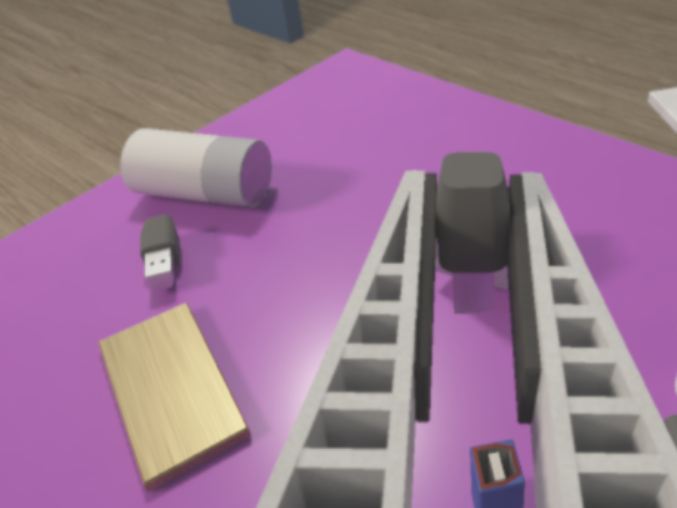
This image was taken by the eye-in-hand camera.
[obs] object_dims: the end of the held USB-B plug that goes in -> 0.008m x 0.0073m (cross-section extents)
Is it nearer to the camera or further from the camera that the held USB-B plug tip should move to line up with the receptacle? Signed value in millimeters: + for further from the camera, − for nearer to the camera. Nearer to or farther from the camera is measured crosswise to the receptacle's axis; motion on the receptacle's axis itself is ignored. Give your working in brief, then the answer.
Tip at (473, 297), receptacle at (496, 464)
Gap along the axis ≈ 53.0 mm
Pushed straight in, it lands at (478, 457)
Its miss has a component of 6.3 px further from the camera
Scale that way ≈ 4.09 px/mm
Offset = 6.3 / 4.09 = 1.5 mm
=> -1.5

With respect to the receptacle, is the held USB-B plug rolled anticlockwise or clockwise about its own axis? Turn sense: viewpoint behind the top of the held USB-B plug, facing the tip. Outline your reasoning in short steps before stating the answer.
Across its tip, its midline runs from (454, 297) to (493, 297)
Matched to the receptacle, that would run from (454, 300) to (493, 294)
So it's rolled about 11° clockwise
=> clockwise

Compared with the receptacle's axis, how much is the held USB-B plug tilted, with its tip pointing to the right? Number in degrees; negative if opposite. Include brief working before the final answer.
Tip at (473, 297)
20 mm back along its center line: (472, 215)
If it were straight, that would be at (471, 215)
The difference has a component of 1.0 px to the right
At about 5.96 px/mm, that's 1.0 / 5.96 = 0.2 mm
Its top leans asin(0.2 / 20) = 1° that way, so its tip points to the left
=> -1

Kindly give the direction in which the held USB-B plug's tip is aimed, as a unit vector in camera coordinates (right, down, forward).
[0.03, 0.80, 0.59]

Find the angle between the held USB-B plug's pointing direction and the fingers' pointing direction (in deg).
94 degrees

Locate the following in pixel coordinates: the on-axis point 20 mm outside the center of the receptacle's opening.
(496, 411)
